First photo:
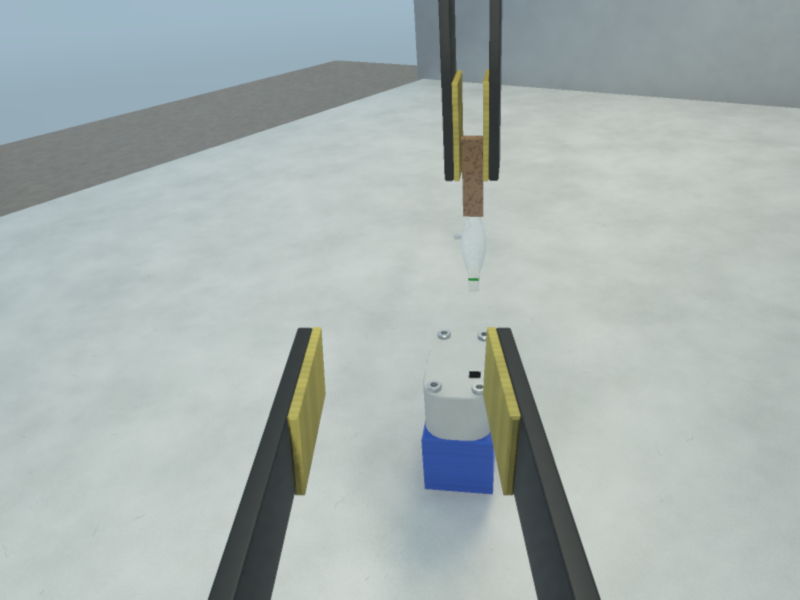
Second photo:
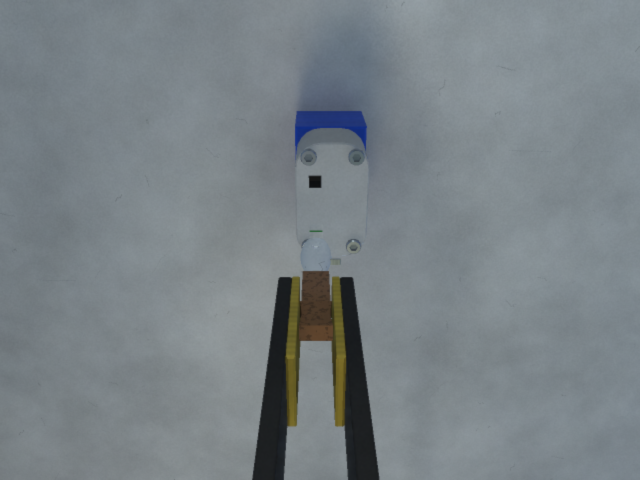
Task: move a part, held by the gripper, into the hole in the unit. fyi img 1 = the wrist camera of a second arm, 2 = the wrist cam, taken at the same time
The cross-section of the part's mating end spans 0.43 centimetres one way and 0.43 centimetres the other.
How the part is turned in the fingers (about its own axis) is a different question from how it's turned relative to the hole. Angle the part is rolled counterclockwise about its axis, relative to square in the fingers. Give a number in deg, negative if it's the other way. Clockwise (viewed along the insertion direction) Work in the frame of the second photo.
0
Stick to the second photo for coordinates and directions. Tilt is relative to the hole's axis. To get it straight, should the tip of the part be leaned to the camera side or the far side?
Lean it 2° to the camera side.
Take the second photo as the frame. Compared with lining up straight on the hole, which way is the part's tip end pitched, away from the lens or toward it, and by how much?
Away from the lens, 2°
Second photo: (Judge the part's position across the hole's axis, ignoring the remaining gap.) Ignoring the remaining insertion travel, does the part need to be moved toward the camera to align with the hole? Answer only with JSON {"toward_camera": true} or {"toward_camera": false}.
{"toward_camera": true}
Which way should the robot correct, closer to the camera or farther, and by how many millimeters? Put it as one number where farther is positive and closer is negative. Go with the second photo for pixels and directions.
-3 mm
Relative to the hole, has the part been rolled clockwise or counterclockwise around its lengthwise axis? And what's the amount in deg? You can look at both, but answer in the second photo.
0°
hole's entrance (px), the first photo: x=474, y=374
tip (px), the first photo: x=474, y=289
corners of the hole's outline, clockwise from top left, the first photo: x=469, y=371, x=480, y=371, x=480, y=378, x=468, y=377
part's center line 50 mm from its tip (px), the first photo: x=472, y=169
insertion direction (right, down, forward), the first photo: [0.07, 0.87, 0.49]
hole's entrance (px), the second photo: x=315, y=181
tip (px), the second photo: x=315, y=230
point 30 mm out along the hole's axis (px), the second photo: x=315, y=210
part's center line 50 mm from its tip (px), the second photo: x=315, y=307
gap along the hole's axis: 40 mm
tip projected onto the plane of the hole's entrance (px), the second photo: x=315, y=188
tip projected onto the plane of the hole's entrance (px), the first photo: x=475, y=370
